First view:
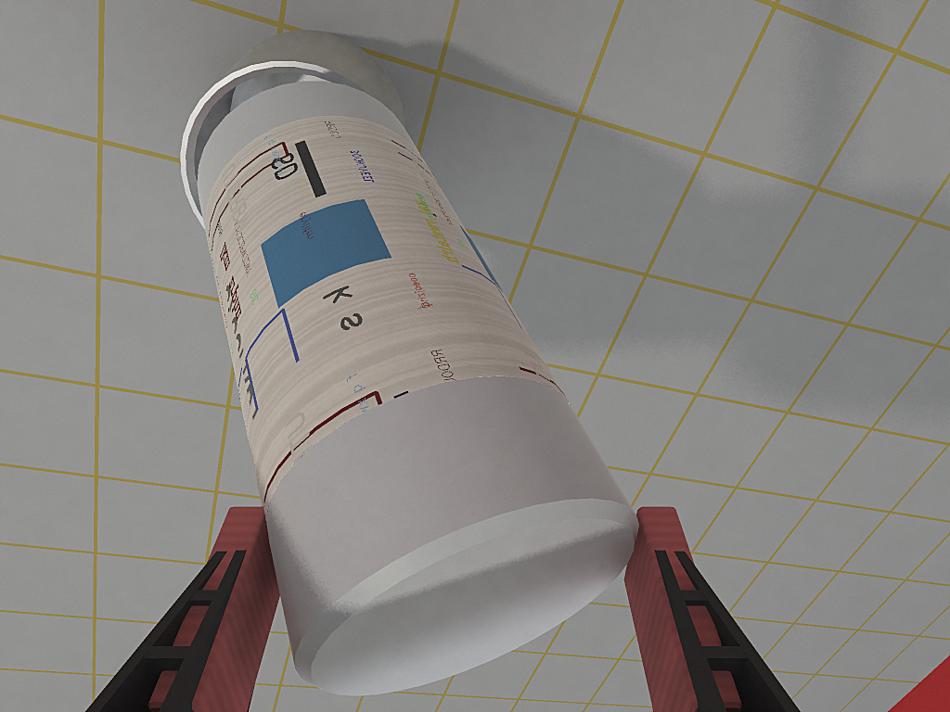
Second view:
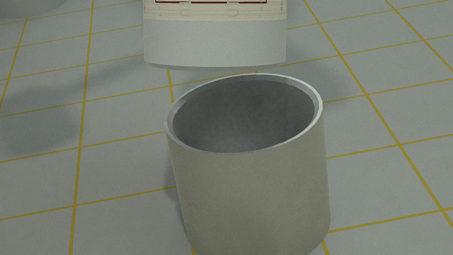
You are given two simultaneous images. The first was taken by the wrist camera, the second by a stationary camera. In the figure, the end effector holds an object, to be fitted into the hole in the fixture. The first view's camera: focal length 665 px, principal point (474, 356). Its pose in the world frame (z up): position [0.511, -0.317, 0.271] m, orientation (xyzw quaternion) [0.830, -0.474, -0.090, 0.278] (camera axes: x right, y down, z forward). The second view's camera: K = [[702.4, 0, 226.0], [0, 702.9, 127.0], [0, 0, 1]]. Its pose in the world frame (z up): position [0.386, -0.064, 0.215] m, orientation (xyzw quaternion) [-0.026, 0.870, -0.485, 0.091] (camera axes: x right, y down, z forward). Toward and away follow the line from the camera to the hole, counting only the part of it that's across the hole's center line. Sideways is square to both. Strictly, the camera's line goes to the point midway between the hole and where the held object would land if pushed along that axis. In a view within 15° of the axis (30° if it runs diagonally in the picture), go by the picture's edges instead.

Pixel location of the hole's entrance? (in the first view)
(299, 181)
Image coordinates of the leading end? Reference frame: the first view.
(311, 182)
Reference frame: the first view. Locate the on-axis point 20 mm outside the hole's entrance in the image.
(291, 204)
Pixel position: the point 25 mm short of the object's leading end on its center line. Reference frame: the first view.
(332, 235)
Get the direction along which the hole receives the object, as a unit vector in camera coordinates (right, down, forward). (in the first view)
[-0.11, -0.55, 0.83]
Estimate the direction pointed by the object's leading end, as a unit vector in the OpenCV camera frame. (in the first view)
[-0.37, -0.71, 0.60]
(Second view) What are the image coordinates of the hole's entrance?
(242, 110)
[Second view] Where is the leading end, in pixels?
(214, 64)
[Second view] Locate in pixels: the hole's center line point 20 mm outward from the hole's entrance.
(236, 69)
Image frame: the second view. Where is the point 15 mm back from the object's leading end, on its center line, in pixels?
(214, 28)
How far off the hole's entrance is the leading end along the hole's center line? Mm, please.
22.2 mm
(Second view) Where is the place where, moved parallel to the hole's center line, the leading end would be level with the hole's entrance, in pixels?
(221, 108)
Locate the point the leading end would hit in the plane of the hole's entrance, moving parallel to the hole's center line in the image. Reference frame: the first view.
(318, 158)
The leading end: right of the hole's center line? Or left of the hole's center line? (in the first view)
Right
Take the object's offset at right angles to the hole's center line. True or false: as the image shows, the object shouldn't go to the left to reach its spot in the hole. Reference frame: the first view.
False
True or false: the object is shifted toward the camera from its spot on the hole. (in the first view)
True
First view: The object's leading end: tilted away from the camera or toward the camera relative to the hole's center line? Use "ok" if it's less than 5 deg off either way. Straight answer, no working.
Toward
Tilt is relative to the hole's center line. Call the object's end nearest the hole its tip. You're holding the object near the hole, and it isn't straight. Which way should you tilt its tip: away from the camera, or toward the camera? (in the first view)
away
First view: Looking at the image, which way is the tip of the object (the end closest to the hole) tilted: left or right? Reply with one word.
left
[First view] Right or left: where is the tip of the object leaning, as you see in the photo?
left
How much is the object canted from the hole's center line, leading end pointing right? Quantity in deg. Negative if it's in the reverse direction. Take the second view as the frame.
-9
